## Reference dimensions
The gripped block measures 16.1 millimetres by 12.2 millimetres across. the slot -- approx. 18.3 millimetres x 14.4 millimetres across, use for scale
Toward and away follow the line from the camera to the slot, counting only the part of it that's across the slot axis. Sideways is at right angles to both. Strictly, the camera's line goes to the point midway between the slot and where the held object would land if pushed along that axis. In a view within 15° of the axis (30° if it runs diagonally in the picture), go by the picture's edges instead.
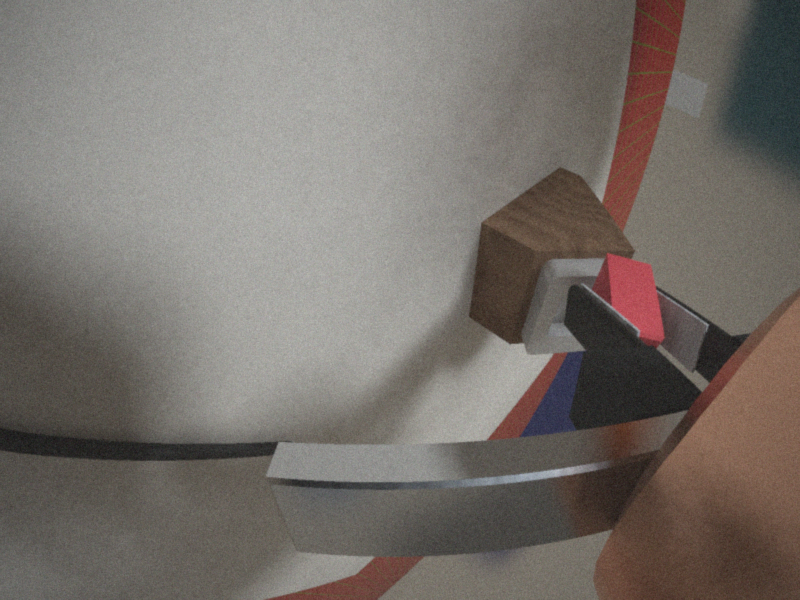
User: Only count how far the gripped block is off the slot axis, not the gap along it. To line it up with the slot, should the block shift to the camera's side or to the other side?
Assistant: the other side

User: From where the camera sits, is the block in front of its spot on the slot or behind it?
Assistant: in front

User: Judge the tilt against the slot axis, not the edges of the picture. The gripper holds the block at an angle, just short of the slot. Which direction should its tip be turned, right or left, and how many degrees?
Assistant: Left, 17 degrees

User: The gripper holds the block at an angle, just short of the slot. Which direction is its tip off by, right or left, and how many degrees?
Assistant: Right, 17 degrees

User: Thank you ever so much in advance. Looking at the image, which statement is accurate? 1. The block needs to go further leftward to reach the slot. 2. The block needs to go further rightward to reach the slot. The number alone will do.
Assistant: 1

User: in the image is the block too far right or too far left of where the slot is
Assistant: too far right

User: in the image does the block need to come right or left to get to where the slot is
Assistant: left
